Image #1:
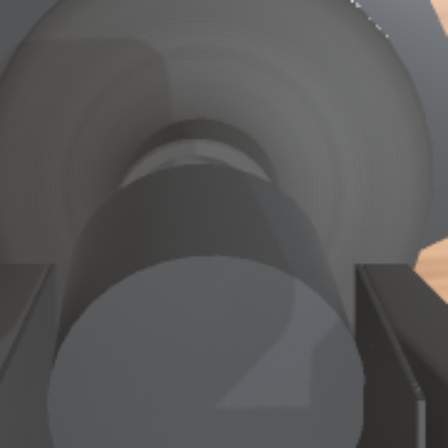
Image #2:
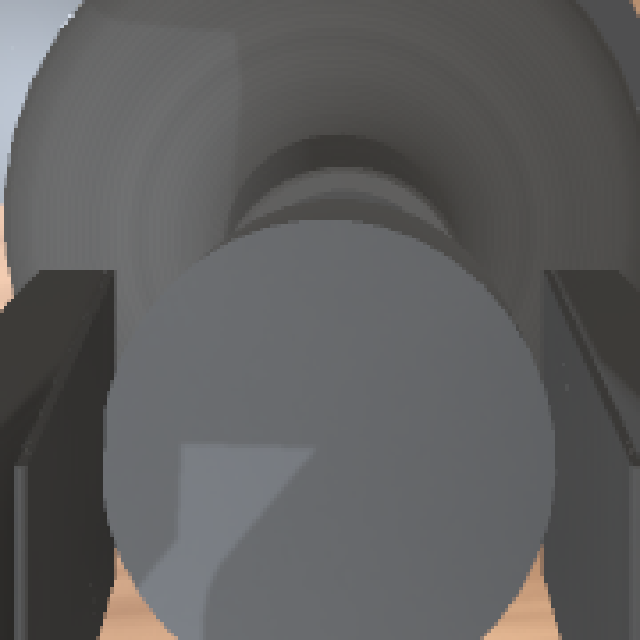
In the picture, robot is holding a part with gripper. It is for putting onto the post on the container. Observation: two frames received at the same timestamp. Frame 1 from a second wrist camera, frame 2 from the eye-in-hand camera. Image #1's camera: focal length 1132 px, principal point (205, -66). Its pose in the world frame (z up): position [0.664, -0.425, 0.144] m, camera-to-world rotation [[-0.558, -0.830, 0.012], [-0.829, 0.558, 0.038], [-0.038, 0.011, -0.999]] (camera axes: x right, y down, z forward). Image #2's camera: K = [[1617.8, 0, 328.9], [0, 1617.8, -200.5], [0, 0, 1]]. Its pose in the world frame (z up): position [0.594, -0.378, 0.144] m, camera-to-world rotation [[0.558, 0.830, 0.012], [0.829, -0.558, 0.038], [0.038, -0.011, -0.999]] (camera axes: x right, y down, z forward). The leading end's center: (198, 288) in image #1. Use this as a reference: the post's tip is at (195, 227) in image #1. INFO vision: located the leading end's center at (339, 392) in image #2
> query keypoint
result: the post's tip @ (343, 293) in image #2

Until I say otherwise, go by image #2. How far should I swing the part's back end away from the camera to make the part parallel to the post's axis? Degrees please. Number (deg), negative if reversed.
10

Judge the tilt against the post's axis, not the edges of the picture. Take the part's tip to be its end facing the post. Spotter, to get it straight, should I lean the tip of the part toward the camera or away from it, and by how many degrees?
Toward the camera, 10°

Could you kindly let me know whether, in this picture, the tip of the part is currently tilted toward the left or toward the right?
The tip is tilted toward the right.

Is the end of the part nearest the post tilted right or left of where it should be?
right
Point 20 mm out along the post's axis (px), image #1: (187, 274)
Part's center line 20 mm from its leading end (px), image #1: (206, 393)
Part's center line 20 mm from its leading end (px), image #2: (327, 448)
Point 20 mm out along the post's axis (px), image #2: (355, 366)
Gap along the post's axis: 0.025 m
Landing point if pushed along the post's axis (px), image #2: (327, 295)
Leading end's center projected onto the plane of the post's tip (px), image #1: (207, 226)
